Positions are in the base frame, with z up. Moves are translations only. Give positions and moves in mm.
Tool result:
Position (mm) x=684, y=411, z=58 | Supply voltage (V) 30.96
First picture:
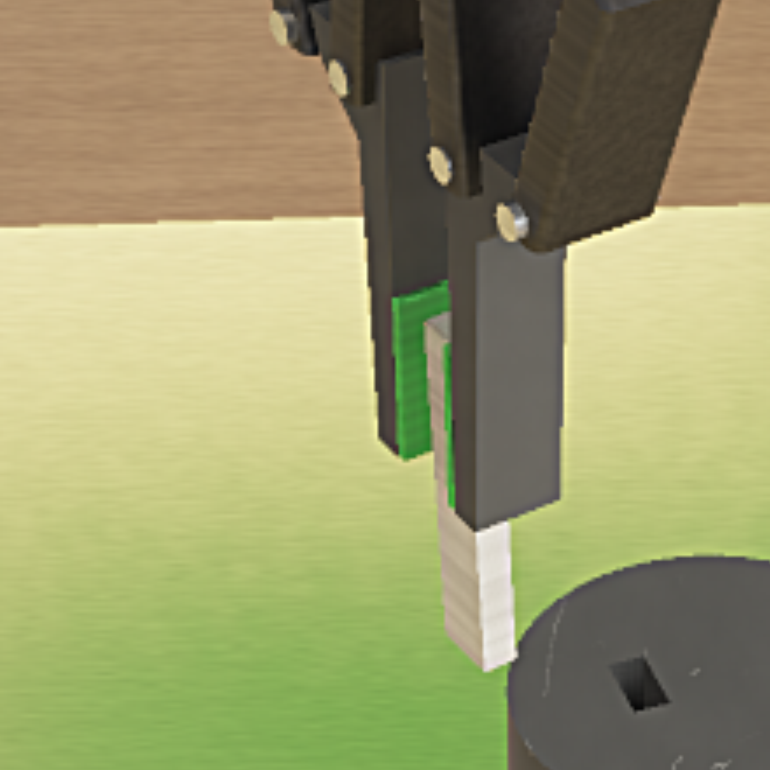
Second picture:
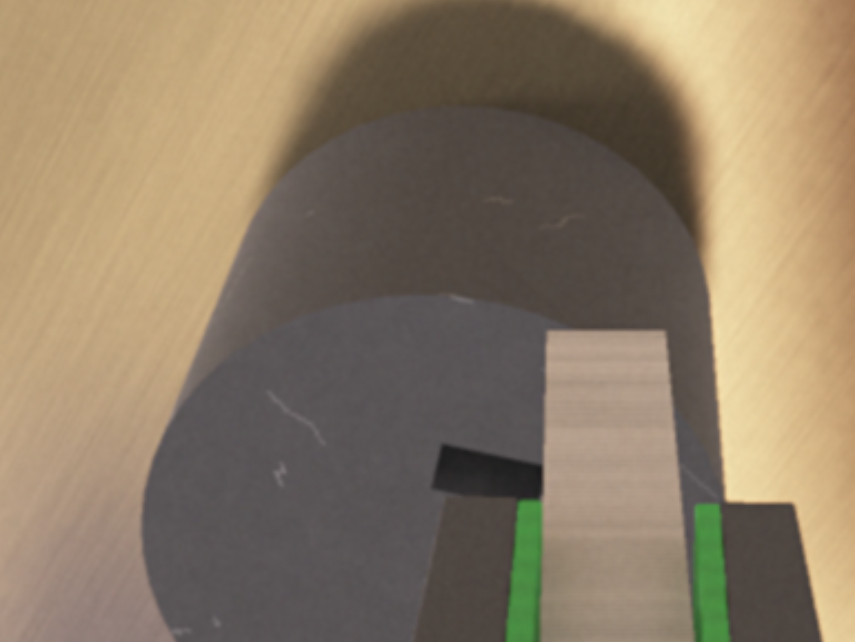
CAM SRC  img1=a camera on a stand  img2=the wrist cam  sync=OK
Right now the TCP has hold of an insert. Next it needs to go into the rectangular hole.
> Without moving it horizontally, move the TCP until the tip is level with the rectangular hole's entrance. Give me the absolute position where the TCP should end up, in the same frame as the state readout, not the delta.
x=684, y=411, z=51

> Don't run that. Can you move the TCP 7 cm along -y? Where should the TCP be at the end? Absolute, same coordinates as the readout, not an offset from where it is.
x=684, y=341, z=58
